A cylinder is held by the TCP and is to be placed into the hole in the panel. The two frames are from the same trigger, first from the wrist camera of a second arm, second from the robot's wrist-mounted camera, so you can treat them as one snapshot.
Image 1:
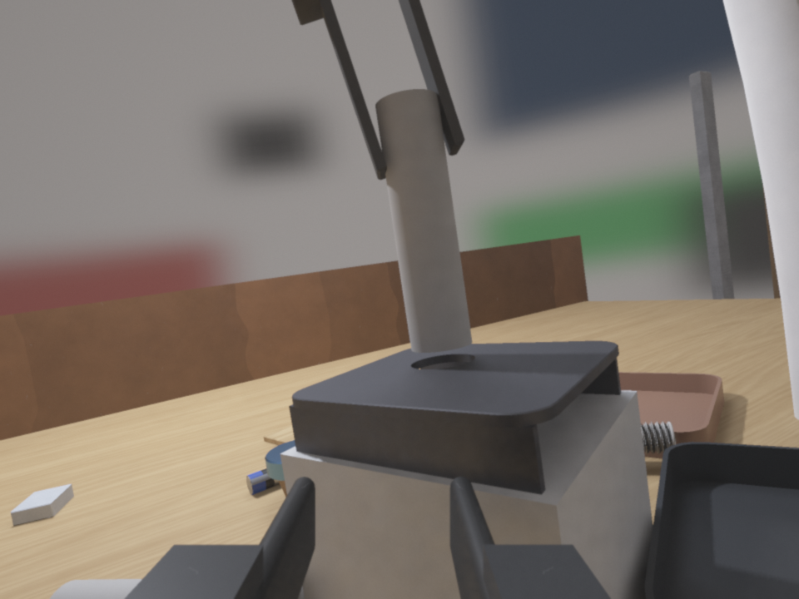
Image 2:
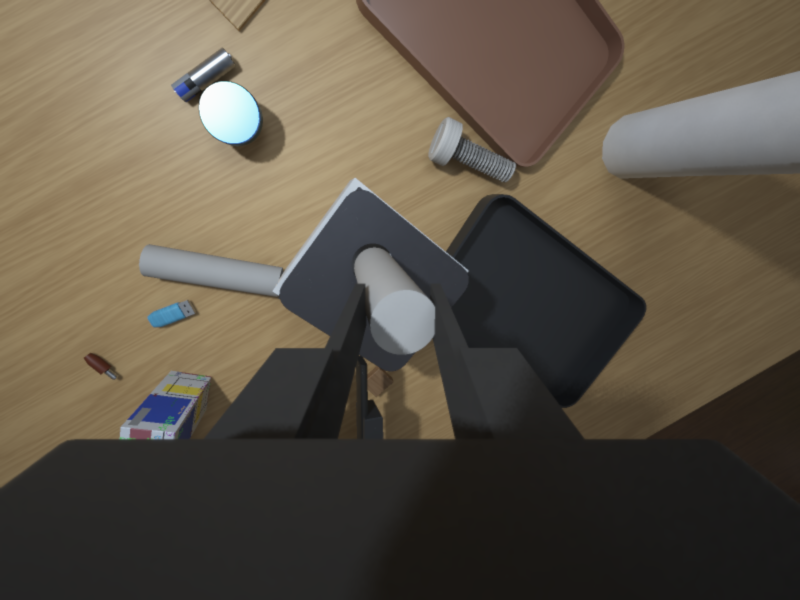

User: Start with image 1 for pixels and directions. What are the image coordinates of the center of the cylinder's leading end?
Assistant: (441, 345)
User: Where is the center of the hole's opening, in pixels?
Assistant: (442, 361)
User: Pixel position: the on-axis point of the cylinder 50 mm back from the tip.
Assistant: (425, 236)
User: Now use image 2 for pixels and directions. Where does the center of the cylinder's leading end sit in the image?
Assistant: (374, 267)
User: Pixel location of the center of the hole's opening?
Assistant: (372, 264)
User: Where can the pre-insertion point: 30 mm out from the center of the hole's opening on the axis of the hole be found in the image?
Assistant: (377, 273)
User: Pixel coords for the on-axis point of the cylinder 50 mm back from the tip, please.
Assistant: (384, 285)
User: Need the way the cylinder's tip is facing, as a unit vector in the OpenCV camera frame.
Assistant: [-0.18, -0.29, 0.94]
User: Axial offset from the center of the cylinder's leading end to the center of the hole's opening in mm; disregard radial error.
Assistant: 7 mm
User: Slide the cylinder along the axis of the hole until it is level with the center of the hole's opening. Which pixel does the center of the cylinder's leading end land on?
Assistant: (373, 265)
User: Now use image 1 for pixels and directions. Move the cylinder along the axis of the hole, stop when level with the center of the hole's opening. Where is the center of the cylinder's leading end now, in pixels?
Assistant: (444, 361)
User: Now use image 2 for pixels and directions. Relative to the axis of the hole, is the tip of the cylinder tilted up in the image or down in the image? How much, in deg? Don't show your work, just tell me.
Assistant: 0°
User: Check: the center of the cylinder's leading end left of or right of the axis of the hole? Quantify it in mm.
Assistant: 0 mm
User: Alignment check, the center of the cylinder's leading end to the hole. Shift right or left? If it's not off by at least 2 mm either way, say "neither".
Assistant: neither
